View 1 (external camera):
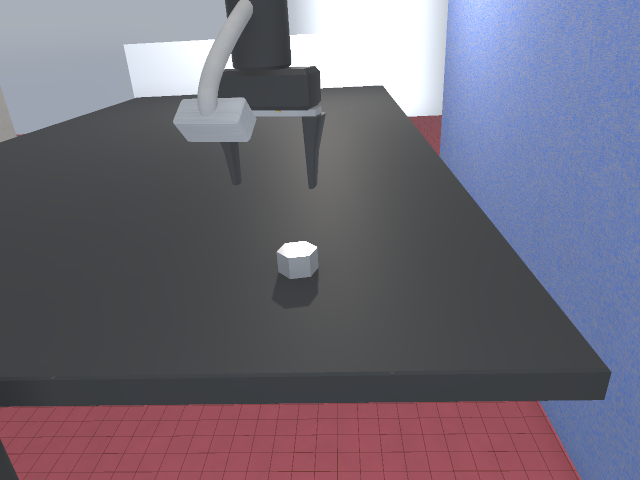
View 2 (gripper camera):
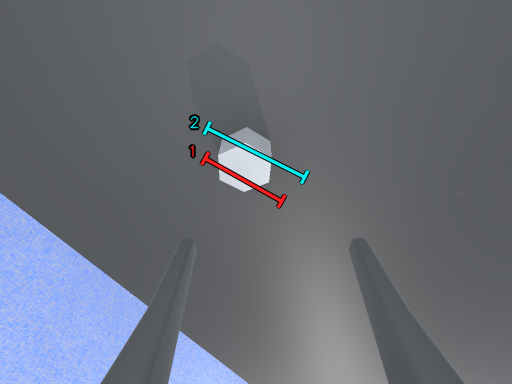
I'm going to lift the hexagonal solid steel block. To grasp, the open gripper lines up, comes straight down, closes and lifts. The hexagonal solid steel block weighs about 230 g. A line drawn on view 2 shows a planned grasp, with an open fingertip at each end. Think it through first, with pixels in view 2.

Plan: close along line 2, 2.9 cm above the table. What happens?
Open fingertips: (207, 128) and (304, 177)
Way in: clear.
Between the pads: nothing. They close 0.5 cm short of it.
Answer: The fingers miss it, and close on air.
